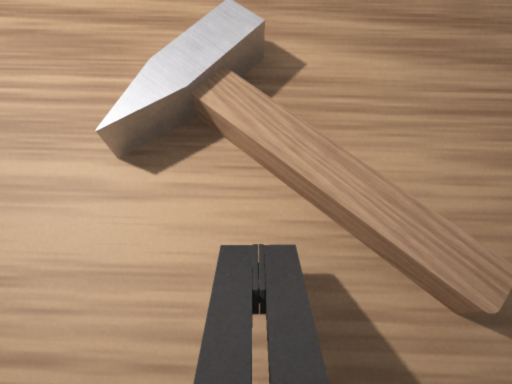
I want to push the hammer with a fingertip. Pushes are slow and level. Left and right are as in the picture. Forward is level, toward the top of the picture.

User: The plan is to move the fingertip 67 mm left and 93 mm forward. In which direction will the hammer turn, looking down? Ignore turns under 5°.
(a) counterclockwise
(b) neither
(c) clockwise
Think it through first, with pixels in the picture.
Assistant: The push goes from [258, 254] to [136, 86].
In the picture, it goes mostly up.
The center of mass is at [207, 80].
The push's line passes left of the center of mass.
Pushing up, left of the center of mass, turns it clockwise.
Answer: c

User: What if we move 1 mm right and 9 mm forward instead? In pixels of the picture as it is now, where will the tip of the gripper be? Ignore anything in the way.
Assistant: [260, 235]

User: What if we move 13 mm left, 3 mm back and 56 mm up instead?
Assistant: [211, 220]
